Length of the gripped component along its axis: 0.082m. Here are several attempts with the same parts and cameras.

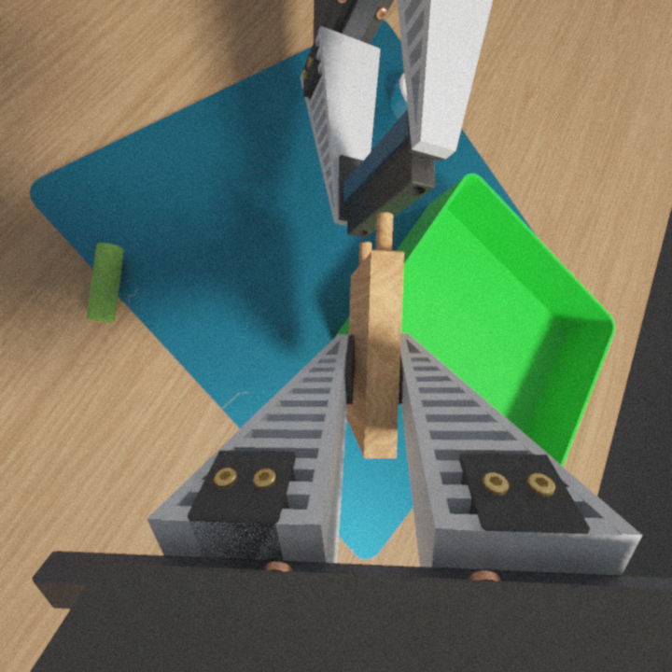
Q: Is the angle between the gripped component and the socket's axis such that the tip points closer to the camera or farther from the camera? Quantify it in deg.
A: 5° closer

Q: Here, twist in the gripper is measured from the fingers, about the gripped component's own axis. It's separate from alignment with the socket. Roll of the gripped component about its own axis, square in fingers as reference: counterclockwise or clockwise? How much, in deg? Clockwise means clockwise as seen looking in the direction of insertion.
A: 10° clockwise
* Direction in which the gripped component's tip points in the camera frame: [0.03, -1.00, -0.01]

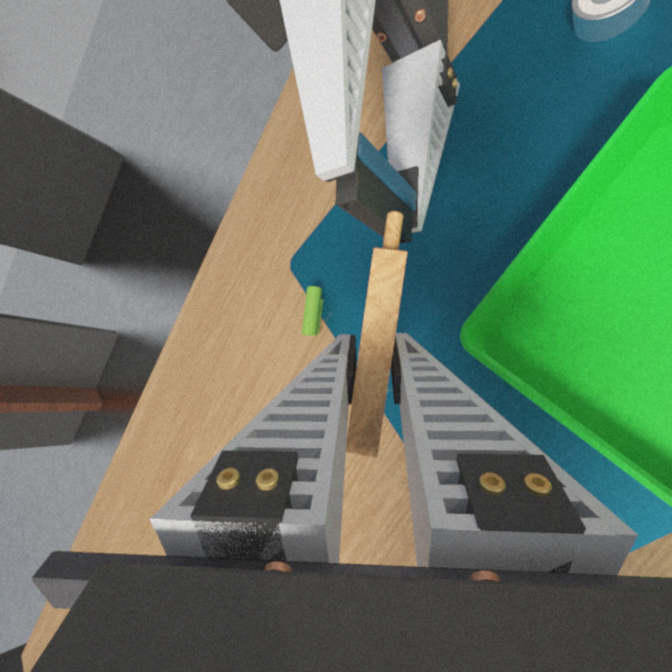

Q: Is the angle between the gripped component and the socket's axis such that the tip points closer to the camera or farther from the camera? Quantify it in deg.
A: 4° closer

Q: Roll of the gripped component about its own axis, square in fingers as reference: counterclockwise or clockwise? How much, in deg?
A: 1° counterclockwise
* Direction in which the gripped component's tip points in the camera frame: [0.14, -0.99, -0.01]

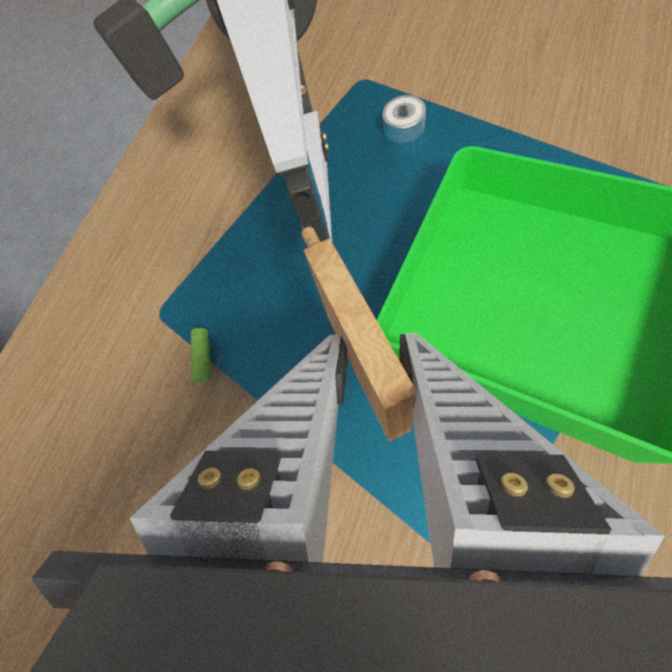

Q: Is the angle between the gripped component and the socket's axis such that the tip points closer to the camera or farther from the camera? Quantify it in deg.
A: 11° farther

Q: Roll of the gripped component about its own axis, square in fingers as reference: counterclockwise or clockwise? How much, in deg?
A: 4° counterclockwise
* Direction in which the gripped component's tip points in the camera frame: [-0.39, -0.80, 0.46]

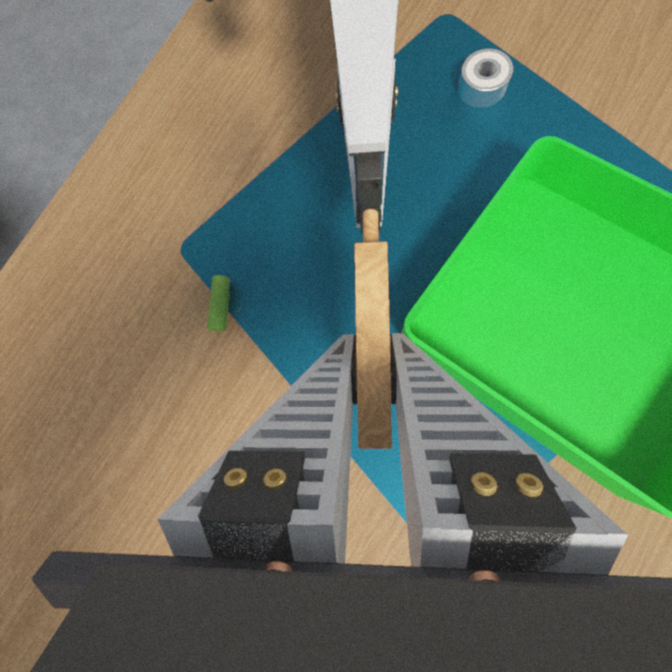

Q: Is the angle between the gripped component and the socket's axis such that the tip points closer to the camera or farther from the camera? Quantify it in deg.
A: 0°

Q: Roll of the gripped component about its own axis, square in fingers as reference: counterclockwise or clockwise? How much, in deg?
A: 0°
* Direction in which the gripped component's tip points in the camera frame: [-0.01, -0.99, 0.12]

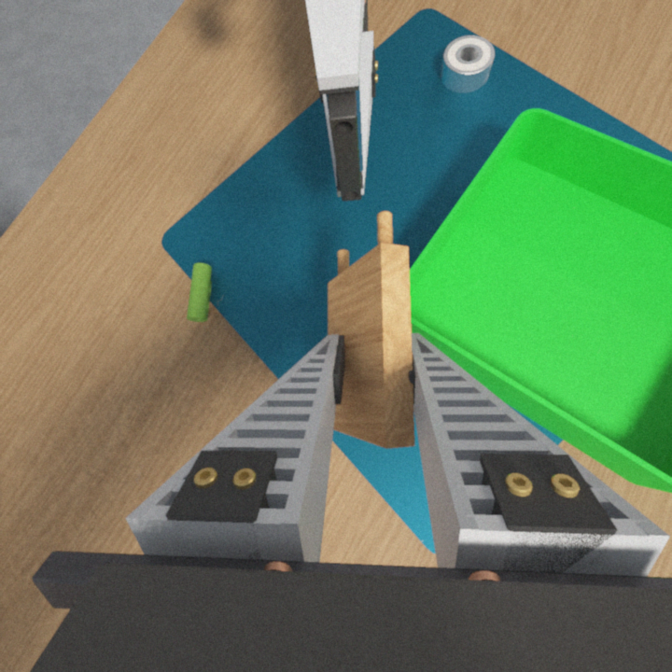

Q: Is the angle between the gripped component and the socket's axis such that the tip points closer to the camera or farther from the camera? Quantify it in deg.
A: 4° closer

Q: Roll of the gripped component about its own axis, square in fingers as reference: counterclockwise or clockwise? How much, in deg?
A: 27° clockwise
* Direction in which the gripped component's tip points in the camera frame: [-0.01, -0.99, 0.12]

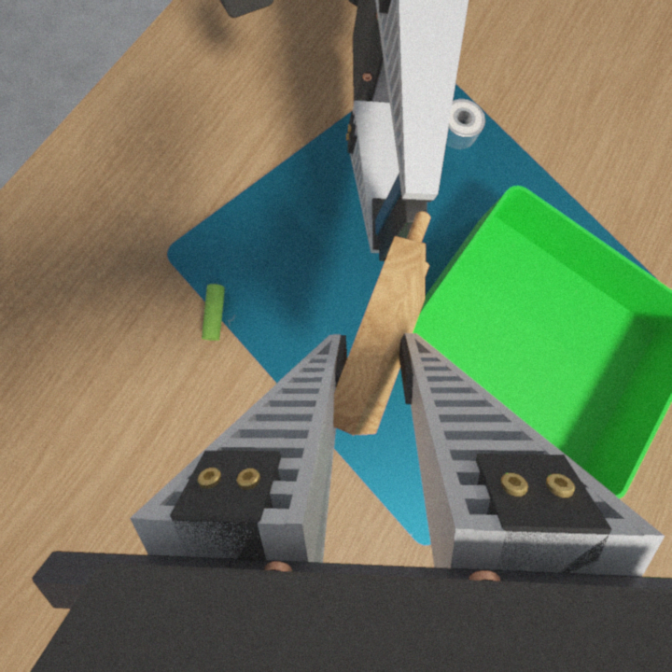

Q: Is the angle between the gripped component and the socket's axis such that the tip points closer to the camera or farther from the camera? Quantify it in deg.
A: 7° farther

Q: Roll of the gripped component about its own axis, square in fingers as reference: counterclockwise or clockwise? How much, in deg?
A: 8° counterclockwise
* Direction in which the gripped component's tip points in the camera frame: [0.37, -0.92, 0.15]
